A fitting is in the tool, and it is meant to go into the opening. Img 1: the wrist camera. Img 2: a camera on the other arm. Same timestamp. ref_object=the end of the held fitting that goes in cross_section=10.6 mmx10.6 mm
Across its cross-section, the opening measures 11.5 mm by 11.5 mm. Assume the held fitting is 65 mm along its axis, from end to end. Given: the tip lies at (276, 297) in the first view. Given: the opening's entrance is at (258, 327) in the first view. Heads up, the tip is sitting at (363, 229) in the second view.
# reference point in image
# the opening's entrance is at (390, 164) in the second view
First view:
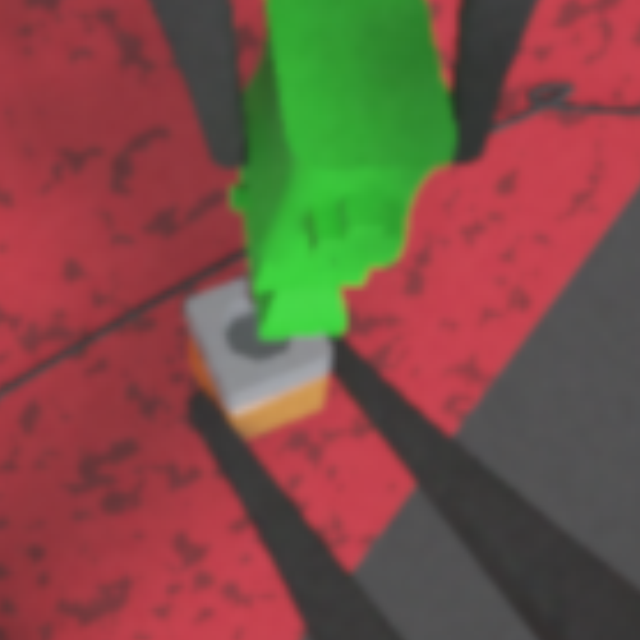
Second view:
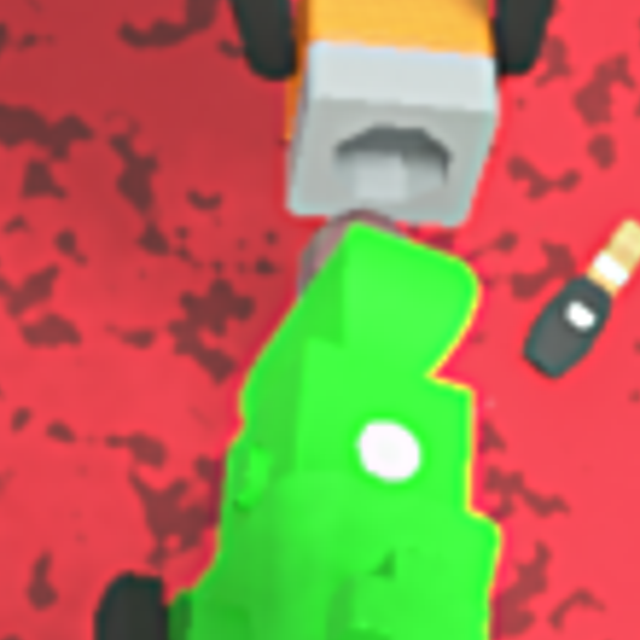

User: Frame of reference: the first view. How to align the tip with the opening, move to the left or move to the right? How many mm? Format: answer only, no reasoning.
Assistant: 3 mm left
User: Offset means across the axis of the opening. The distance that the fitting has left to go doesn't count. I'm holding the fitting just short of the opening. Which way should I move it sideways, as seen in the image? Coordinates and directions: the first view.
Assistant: Left.
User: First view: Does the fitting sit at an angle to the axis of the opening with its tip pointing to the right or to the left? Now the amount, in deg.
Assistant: 6 deg left
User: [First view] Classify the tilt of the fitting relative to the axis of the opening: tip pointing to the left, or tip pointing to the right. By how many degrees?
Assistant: 6 deg left
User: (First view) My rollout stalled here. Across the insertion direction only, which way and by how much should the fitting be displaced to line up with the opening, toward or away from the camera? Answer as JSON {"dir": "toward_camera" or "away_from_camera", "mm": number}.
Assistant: {"dir": "toward_camera", "mm": 1}
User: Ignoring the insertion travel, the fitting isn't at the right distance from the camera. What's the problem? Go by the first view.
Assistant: It's too far from the camera.
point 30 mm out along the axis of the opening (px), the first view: (263, 237)
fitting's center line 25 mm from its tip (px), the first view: (302, 222)
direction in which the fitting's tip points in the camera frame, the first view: [-0.23, 0.22, 0.95]
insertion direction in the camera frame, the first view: [-0.12, 0.24, 0.96]
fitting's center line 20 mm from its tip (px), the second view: (349, 394)
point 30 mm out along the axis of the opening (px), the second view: (400, 420)
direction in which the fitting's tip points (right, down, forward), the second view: [0.04, -0.87, 0.48]
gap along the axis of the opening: 8 mm
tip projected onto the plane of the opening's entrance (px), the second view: (361, 162)
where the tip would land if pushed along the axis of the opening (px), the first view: (275, 320)
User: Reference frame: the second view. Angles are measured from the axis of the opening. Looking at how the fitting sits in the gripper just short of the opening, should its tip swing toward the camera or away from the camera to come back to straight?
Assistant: Its tip should swing 5° toward the camera.
